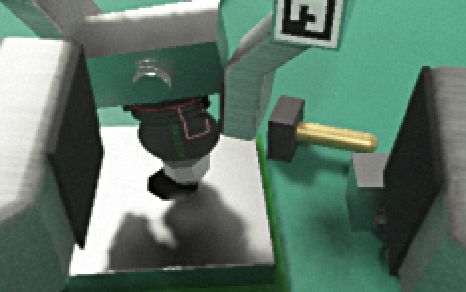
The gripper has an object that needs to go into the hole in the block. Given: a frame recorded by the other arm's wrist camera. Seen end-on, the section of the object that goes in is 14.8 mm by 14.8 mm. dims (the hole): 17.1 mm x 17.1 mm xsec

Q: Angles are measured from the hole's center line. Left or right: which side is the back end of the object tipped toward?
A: Left
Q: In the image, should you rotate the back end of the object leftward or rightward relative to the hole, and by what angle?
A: Rightward, 10°
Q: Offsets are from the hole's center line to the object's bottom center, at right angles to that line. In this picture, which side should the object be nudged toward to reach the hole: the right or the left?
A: It should be nudged toward the left.
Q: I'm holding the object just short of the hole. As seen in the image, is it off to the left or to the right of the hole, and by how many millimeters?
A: To the right, 6.4 mm
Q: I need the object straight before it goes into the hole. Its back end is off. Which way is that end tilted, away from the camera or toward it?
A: Toward the camera.
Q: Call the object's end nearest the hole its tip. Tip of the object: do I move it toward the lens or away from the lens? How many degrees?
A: Toward the lens, 6°
